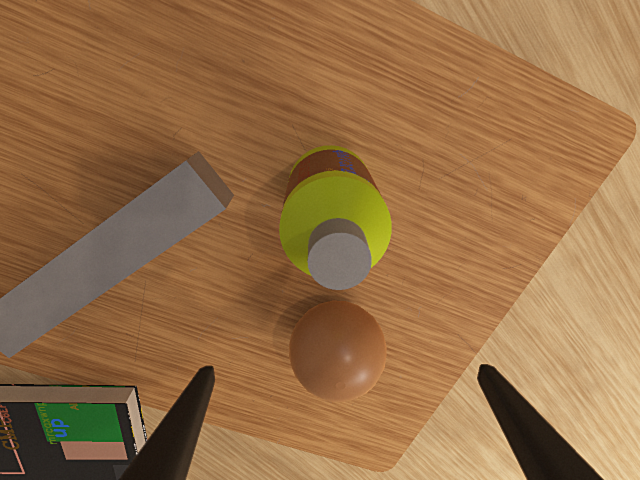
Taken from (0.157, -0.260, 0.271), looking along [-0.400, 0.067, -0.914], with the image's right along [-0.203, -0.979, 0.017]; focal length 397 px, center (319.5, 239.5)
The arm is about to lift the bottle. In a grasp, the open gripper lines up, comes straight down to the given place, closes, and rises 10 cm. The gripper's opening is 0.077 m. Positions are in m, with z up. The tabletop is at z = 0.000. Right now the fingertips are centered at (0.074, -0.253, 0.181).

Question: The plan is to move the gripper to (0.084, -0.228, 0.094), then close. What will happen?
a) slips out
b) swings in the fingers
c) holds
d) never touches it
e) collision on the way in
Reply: e
